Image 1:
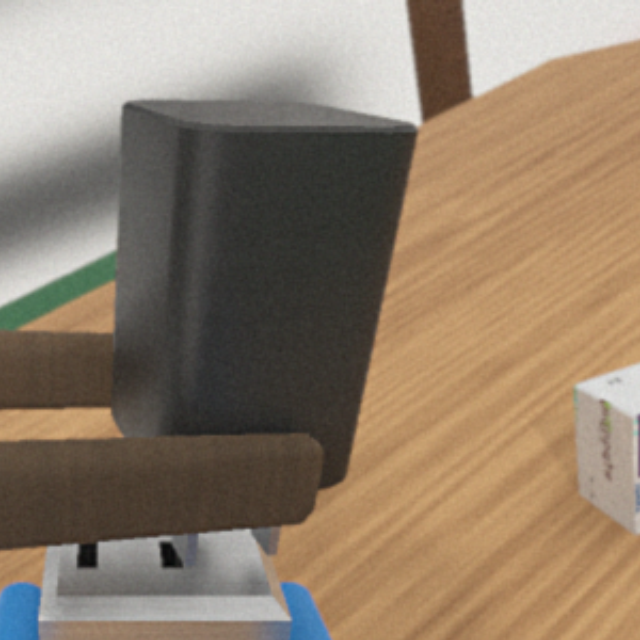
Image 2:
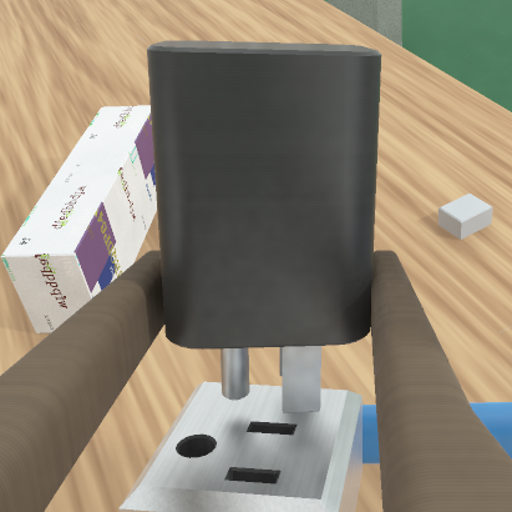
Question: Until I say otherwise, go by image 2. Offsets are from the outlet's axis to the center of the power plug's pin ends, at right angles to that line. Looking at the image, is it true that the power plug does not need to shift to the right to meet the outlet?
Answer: Yes
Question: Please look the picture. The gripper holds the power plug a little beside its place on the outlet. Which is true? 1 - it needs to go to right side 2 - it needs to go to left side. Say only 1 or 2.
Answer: 2
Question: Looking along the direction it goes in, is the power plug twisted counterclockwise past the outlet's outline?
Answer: Yes.
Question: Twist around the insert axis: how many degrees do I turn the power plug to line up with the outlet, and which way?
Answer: 14°, clockwise
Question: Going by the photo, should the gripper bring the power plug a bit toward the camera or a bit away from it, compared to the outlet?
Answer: A bit toward the camera, 11.0 mm.
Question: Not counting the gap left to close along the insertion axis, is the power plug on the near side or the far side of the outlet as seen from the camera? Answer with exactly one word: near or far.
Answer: far
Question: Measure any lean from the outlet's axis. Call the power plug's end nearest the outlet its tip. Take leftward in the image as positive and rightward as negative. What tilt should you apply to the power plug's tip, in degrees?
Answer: -2°
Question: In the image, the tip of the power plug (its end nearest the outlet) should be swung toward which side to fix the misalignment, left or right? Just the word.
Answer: right
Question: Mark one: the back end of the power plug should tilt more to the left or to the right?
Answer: left
